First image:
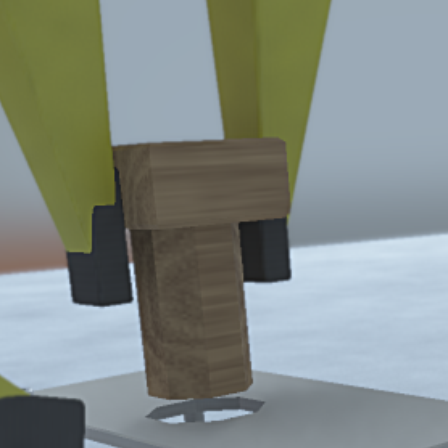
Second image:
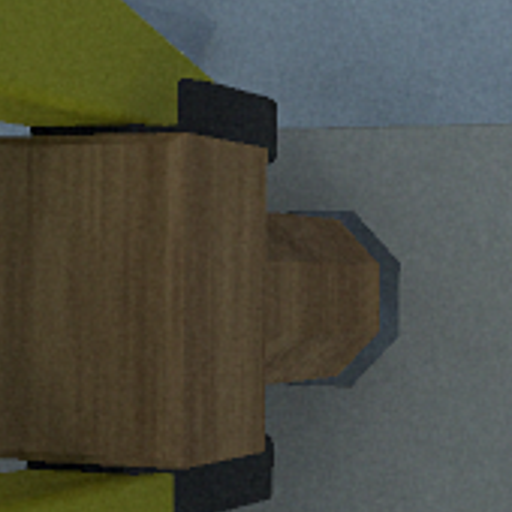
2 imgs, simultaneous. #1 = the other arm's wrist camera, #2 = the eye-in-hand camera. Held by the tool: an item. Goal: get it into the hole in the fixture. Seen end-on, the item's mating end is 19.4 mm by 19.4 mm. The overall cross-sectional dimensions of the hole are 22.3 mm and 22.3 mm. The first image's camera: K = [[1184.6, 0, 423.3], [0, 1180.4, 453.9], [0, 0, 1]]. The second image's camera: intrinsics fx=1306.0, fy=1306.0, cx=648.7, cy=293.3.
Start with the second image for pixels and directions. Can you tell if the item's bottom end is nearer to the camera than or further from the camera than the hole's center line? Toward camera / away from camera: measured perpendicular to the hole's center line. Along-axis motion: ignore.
Nearer
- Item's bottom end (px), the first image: (201, 389)
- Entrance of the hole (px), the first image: (206, 409)
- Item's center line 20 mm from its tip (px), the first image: (190, 289)
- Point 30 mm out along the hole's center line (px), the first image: (190, 258)
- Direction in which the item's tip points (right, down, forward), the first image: [0.05, 0.97, 0.25]
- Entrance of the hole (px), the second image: (319, 298)
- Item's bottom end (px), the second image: (309, 297)
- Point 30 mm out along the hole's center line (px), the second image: (175, 298)
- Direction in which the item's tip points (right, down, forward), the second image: [0.26, 0.00, 0.96]
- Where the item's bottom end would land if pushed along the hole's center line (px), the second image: (325, 297)
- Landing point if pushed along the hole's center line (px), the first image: (203, 409)

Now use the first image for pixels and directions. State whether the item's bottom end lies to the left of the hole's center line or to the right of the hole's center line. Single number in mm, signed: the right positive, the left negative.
-0.5
